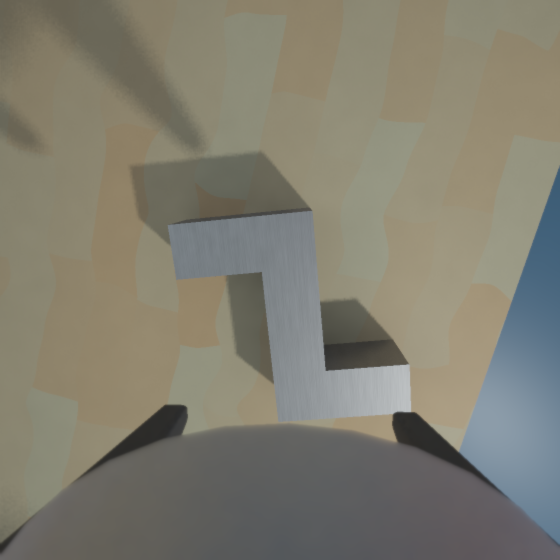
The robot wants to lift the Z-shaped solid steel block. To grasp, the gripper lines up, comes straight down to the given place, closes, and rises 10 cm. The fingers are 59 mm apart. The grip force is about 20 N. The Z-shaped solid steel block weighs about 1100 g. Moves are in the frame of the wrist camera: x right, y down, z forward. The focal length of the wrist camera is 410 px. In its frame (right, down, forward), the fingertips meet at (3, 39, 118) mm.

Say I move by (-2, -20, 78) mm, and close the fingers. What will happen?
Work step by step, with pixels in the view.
Open fingertips: (219, 318) and (342, 321)
Their height above the table: 21 mm
Way in: clear.
The fingers overlap it by 11 mm from their tips.
Width at the pads: 24 mm
Once gripped, the pads press on it about 5° from head-on.
Weight: about 1100 g
Center of mass: (294, 312), 3 mm horizontally from the middle of where it's gripped
The pads can hold that.
Answer: It's held firmly, and lifts cleanly.

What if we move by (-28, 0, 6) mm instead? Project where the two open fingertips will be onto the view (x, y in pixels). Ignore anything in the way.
(99, 406) and (293, 412)
